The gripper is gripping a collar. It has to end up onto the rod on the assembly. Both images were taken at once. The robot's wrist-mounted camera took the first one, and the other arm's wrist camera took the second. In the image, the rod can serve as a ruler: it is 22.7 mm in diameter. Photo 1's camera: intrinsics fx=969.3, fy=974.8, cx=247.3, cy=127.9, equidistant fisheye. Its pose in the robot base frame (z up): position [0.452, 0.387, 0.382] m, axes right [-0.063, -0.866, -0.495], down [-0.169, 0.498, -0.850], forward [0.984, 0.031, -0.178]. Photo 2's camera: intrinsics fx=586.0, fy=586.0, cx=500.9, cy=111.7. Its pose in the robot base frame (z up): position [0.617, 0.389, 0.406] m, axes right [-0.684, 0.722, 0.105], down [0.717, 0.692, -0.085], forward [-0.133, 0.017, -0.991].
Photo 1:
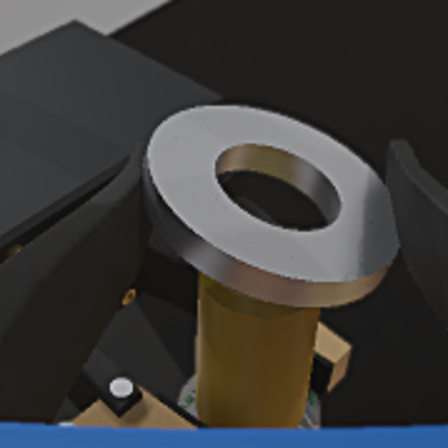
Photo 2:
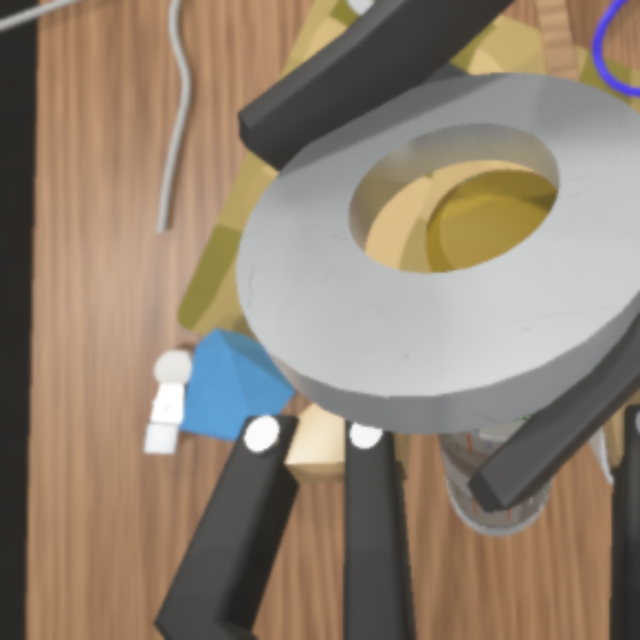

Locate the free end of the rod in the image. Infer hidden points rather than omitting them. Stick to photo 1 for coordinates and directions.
(263, 265)

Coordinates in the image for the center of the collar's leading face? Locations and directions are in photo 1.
(267, 212)

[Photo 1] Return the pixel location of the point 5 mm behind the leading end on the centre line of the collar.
(276, 190)

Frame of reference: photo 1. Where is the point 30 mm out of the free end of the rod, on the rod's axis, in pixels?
(275, 125)

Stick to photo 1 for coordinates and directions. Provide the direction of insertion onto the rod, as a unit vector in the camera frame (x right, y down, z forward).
[-0.06, 0.83, 0.56]

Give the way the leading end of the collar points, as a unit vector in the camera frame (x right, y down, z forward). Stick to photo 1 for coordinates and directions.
[-0.33, 0.80, 0.51]

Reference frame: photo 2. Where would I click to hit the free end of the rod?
(510, 227)

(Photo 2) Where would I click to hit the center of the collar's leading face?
(465, 226)

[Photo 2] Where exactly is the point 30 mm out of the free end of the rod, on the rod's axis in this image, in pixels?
(519, 51)

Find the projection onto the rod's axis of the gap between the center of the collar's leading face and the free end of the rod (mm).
7 mm

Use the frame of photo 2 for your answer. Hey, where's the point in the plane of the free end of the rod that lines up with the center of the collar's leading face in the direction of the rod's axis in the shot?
(466, 255)

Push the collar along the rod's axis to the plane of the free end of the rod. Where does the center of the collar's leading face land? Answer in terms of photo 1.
(264, 239)

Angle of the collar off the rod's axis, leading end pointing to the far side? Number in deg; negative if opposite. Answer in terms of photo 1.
-2

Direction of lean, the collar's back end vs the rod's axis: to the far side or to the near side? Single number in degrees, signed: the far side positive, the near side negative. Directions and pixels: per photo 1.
2

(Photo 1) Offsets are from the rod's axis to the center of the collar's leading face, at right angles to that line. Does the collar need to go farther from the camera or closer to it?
Closer to the camera, by 7 mm.

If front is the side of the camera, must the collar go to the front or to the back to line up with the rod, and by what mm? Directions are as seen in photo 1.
To the front, 7 mm.

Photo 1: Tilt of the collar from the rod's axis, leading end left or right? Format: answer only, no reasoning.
Left

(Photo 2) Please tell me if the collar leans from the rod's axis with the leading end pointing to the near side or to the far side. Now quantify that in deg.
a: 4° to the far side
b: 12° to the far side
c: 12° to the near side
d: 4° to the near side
c

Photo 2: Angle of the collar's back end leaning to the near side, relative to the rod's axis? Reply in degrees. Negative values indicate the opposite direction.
-12
